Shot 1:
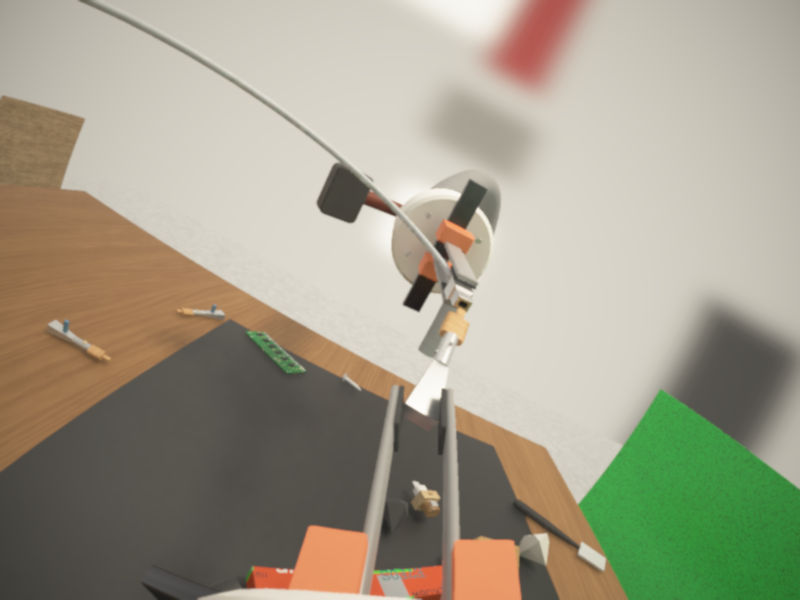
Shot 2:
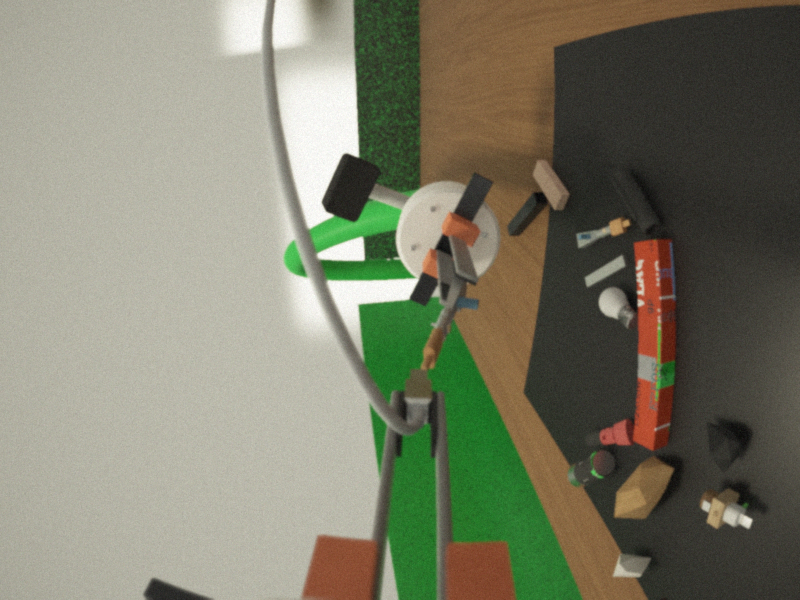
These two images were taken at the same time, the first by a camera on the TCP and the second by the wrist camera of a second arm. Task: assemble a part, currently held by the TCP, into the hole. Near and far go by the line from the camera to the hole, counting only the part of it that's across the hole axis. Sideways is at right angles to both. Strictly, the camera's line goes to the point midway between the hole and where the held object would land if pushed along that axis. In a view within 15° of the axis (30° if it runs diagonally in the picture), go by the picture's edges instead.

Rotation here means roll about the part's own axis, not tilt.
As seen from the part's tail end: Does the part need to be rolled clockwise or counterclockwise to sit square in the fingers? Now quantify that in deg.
counterclockwise, 25°
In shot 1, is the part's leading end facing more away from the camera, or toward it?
away
